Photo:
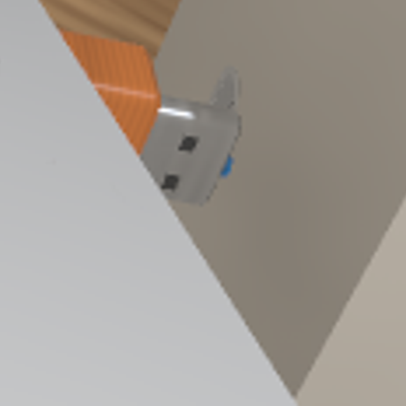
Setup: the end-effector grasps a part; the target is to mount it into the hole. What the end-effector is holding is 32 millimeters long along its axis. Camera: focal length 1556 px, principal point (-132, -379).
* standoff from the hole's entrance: 3.0 mm
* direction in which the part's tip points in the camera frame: [0.97, 0.22, 0.12]
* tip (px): (220, 158)

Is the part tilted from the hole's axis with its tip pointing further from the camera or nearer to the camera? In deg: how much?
0 degrees
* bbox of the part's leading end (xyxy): [199, 110, 242, 206]

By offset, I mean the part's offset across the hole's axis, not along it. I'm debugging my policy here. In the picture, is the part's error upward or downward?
Downward

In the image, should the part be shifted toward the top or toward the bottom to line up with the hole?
Toward the top
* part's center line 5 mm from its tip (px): (153, 145)
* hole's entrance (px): (214, 123)
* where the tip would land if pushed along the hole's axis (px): (260, 166)

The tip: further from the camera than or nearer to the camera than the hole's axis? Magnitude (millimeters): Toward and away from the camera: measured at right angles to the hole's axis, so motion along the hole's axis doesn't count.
nearer, 9.2 mm

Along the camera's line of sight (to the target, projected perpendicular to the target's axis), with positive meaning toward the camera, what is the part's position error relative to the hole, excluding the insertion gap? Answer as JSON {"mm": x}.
{"mm": 9.2}
